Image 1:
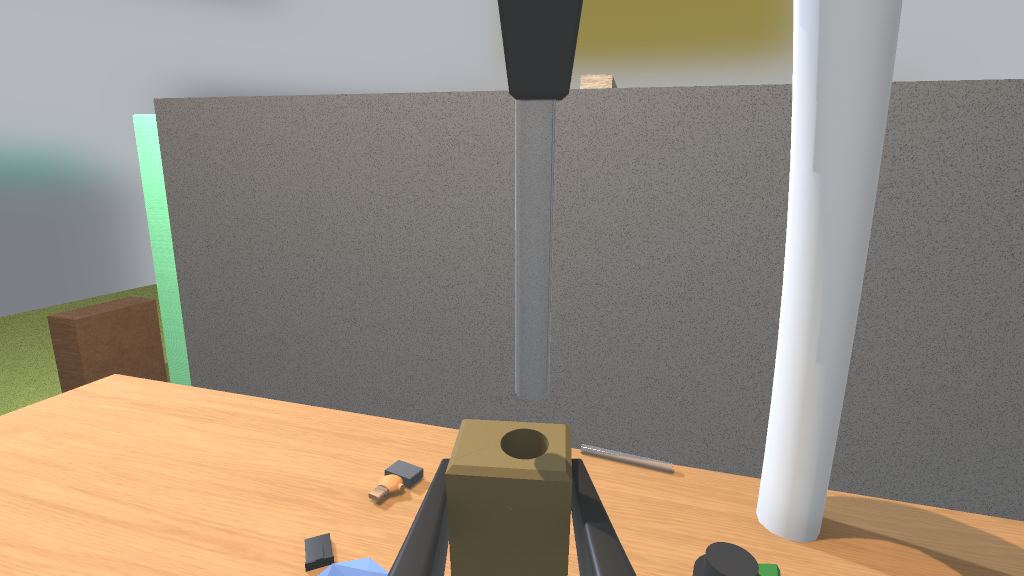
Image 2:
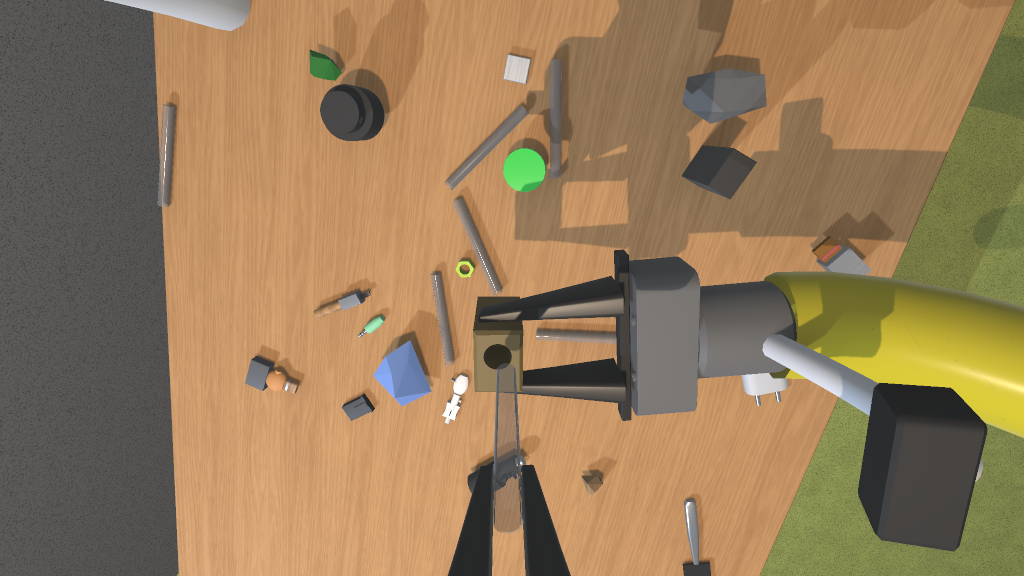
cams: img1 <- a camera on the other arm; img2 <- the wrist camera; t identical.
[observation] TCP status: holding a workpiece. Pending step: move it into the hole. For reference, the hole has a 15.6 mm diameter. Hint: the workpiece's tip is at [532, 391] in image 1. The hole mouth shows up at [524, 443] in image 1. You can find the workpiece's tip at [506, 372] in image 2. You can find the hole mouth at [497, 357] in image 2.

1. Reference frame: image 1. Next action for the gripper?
Move the workpiece 2 mm to the left and 5 mm further from the camera. Then guide it straight in.
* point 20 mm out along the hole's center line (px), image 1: [525, 388]
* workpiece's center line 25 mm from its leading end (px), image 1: [533, 313]
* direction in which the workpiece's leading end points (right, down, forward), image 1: [0.00, 0.94, 0.34]
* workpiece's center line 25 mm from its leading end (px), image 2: [506, 398]
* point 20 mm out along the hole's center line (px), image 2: [497, 374]
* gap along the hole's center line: 22 mm
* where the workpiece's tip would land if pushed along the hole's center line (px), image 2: [505, 352]
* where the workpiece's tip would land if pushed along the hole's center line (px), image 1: [531, 452]
